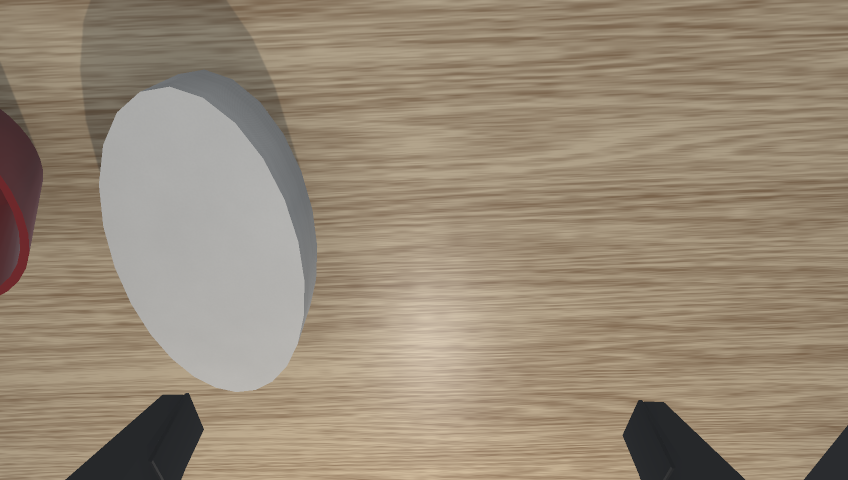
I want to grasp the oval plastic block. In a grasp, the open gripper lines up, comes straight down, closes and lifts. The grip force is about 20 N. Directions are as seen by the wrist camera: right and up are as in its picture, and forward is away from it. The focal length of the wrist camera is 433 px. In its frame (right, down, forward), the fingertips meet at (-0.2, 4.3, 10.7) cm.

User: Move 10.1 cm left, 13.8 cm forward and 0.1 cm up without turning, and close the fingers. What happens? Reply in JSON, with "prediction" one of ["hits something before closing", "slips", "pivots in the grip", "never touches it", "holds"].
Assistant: {"prediction": "holds"}

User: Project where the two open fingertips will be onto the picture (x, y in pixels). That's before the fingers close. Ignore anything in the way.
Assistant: (147, 312) and (337, 315)

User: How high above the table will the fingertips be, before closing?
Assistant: 1.0 cm

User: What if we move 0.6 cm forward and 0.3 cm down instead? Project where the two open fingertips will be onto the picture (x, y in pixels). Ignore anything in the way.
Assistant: (210, 412) and (618, 417)

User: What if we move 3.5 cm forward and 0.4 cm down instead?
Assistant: (252, 381) and (577, 386)

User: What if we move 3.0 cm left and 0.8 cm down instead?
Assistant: (76, 442) and (510, 448)

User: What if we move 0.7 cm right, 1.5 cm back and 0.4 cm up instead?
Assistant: (194, 422) and (696, 430)

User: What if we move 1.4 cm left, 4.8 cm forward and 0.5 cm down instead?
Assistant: (227, 371) and (526, 375)

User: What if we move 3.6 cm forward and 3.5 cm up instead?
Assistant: (254, 262) and (578, 268)

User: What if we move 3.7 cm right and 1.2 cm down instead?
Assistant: (345, 458) and (776, 464)

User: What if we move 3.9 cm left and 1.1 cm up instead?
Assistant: (40, 365) and (475, 372)
